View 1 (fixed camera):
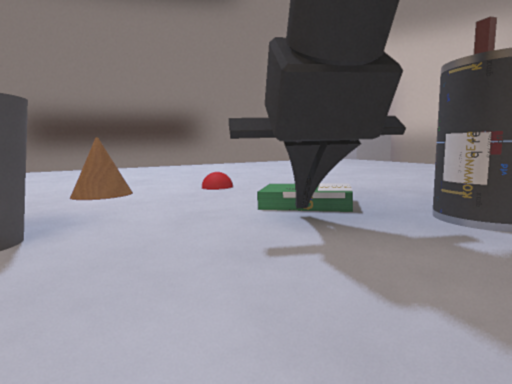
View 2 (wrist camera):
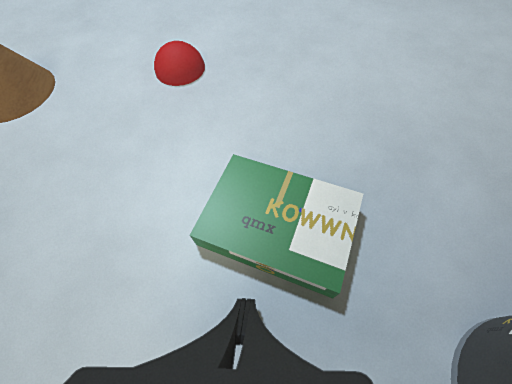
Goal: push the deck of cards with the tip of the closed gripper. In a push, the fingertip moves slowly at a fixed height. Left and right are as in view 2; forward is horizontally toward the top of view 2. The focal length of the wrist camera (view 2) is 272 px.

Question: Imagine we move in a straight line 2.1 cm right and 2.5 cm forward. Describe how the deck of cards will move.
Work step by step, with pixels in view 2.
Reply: The push goes from (246, 302) to (284, 254).
In view 2, it goes mostly up.
The center of mass is at (278, 219).
The push's line passes right of the center of mass.
Pushing up, right of the center of mass, turns it counterclockwise.
Answer: It slides, and turns counterclockwise by about 15° (seen from above).
